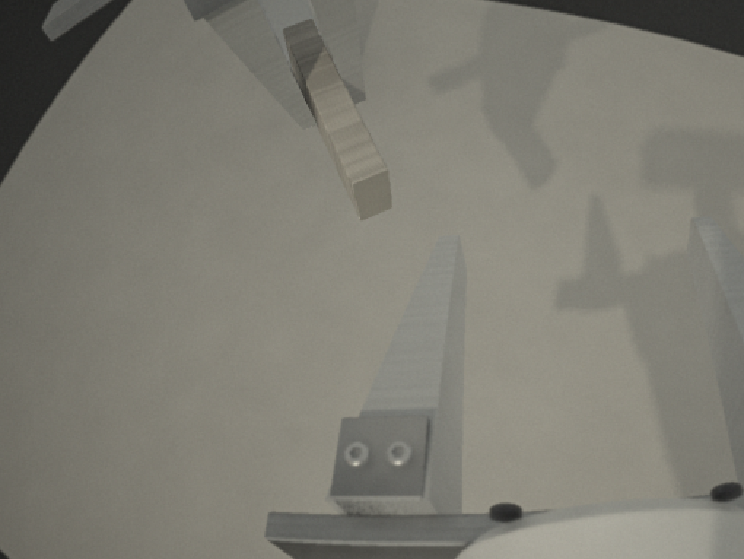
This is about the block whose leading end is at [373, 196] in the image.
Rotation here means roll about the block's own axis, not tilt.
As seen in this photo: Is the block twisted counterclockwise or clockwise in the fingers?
clockwise
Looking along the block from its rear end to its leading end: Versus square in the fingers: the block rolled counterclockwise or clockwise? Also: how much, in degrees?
counterclockwise, 8°
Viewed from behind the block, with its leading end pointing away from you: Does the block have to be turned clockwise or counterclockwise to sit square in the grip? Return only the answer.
clockwise
